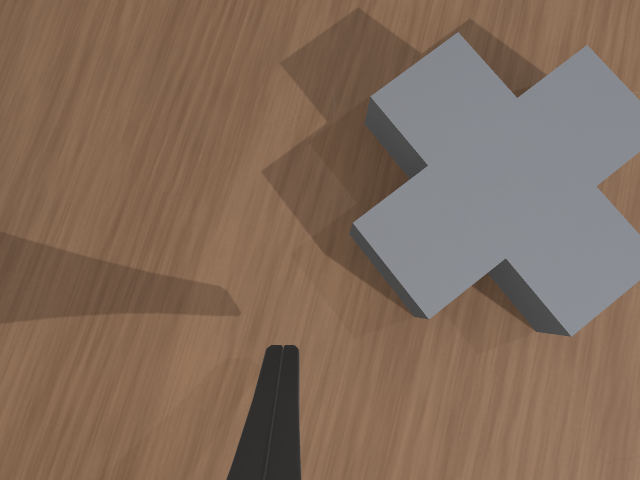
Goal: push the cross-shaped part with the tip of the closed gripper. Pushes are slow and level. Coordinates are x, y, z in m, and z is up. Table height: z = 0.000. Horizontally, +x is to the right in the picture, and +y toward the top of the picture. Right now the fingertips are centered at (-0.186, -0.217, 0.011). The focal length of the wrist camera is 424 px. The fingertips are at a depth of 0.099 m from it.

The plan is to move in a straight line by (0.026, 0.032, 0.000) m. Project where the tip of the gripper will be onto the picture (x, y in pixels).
(391, 215)

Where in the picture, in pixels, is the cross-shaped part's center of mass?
(498, 185)

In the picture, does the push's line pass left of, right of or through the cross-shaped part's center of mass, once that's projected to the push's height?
Left of it

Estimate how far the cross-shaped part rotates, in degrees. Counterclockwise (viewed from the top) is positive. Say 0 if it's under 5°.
-7

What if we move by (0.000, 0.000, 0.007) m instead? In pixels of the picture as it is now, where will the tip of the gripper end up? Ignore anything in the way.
(280, 355)

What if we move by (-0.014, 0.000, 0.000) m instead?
(222, 351)
